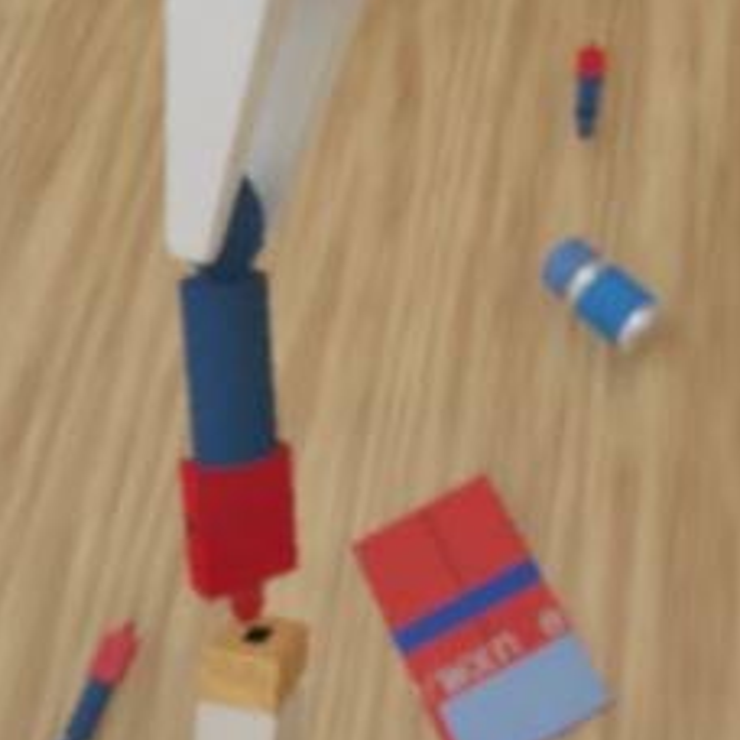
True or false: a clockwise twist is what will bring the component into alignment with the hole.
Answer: False
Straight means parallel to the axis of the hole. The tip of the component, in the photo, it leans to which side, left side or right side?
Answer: right
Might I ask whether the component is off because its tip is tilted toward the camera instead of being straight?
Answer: No
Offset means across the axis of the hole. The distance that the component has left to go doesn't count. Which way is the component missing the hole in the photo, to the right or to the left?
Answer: It's missing it to the left.
